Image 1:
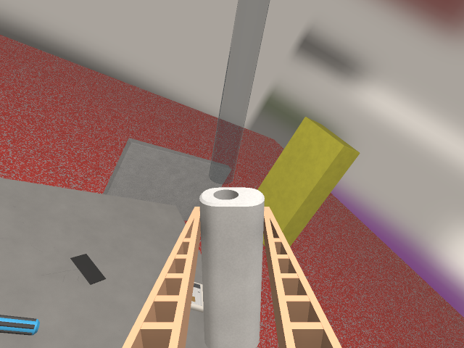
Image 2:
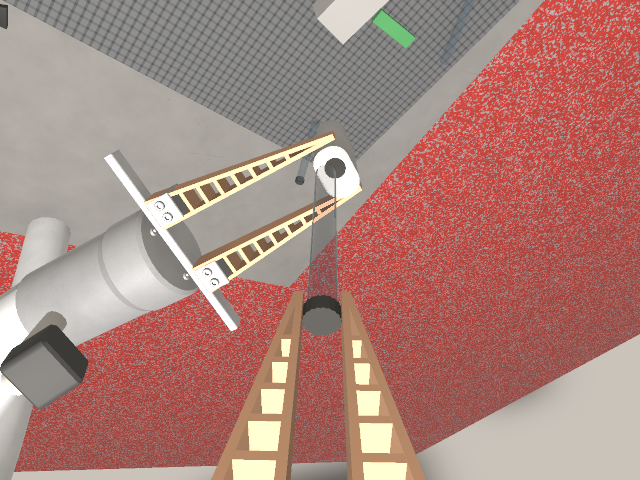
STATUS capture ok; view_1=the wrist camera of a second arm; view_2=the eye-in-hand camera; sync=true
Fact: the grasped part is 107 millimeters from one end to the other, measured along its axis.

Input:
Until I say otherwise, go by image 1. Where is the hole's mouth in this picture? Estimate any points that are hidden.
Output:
(225, 194)
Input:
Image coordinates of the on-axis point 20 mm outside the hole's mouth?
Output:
(225, 152)
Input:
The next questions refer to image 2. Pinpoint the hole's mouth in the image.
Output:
(335, 168)
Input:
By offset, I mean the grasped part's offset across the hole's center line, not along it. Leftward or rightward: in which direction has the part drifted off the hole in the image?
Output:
Leftward
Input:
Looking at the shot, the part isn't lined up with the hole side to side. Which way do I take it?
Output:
Right
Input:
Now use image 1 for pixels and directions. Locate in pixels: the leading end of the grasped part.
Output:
(220, 178)
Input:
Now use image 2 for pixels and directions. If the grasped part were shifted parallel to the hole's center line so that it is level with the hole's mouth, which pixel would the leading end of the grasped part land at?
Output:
(325, 168)
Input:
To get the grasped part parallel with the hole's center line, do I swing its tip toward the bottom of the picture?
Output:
Yes
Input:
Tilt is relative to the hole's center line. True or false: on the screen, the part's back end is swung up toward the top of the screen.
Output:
False
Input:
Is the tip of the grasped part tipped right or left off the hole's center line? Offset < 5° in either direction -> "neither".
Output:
neither
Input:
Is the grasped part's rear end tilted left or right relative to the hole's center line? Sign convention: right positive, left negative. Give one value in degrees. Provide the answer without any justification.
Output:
-1
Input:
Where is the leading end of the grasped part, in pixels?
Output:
(325, 173)
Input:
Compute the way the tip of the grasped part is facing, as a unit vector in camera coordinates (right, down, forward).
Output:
[0.02, -0.58, 0.81]
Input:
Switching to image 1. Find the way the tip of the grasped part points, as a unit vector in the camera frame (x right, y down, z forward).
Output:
[-0.18, 0.88, 0.44]
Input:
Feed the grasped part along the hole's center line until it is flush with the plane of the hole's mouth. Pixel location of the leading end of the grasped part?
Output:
(220, 198)
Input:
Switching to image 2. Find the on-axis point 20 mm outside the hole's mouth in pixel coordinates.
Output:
(335, 178)
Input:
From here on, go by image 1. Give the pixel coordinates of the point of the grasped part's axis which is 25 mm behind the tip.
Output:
(230, 124)
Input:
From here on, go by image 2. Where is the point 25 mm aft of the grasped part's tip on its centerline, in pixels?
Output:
(325, 198)
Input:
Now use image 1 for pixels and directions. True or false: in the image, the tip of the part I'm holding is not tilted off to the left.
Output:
False
